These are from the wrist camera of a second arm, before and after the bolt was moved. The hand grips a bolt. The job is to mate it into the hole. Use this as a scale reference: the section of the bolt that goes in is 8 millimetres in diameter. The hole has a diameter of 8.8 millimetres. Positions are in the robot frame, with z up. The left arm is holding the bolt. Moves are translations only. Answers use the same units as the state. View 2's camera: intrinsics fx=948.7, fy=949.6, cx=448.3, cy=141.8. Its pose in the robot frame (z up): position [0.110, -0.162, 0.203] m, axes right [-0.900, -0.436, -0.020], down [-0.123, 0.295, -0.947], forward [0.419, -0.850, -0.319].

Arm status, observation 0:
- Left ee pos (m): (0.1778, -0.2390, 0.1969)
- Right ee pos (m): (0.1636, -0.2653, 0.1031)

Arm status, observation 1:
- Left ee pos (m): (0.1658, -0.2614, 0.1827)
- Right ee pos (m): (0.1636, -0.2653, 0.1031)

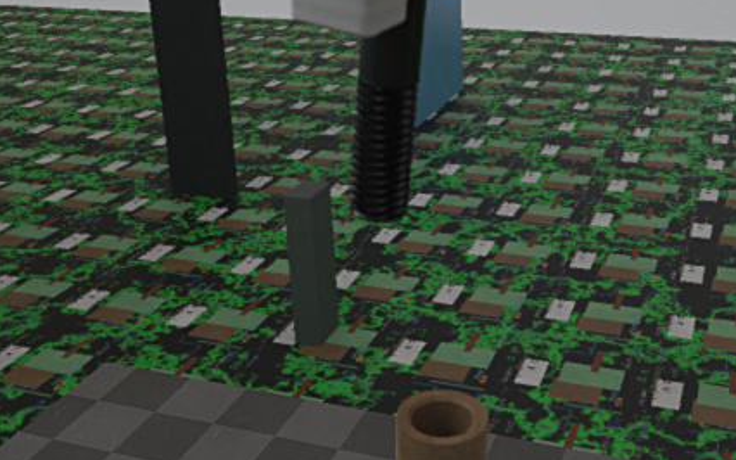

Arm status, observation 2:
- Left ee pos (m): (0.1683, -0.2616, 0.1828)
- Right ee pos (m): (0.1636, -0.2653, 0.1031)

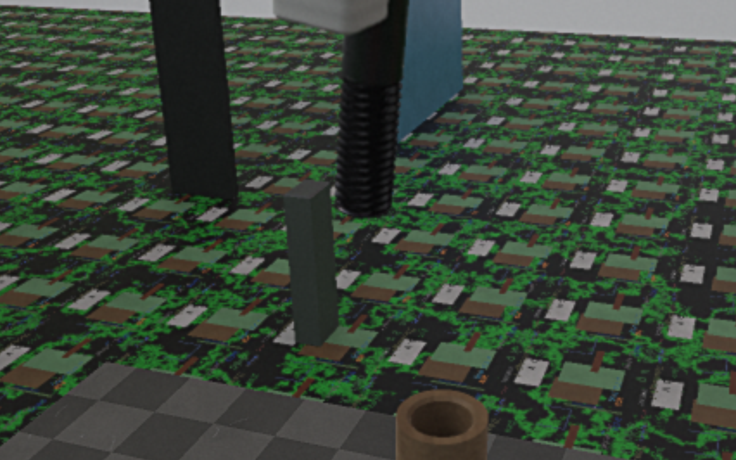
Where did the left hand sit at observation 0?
(0.1778, -0.2390, 0.1969)

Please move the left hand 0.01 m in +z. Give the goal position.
(0.1683, -0.2616, 0.1928)
